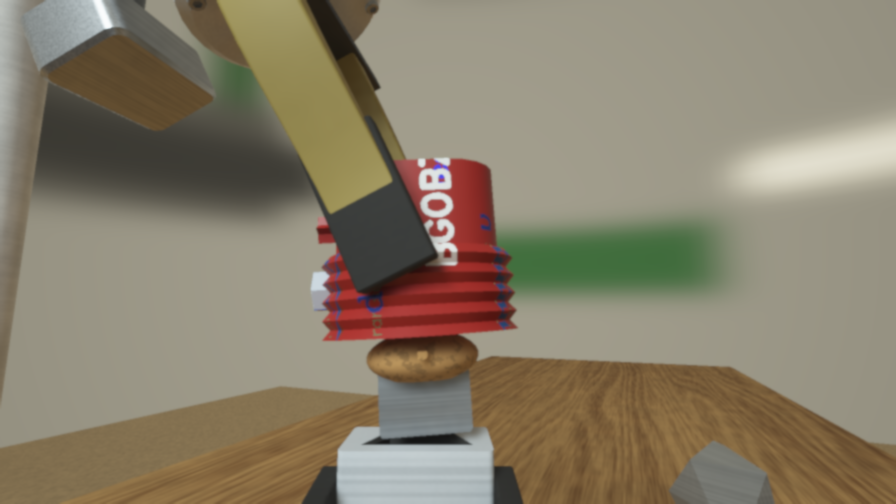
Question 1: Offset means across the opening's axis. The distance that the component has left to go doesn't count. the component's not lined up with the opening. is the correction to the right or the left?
to the left

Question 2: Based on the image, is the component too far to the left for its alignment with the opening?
No

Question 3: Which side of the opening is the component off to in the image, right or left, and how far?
Right, 2.2 mm

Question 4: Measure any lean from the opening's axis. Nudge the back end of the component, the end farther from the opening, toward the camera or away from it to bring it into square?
Toward the camera

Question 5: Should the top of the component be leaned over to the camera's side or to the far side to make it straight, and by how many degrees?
To the camera's side, 2 degrees.

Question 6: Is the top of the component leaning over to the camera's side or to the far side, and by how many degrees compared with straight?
To the far side, 2 degrees.

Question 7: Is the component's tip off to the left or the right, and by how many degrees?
The right, 3°
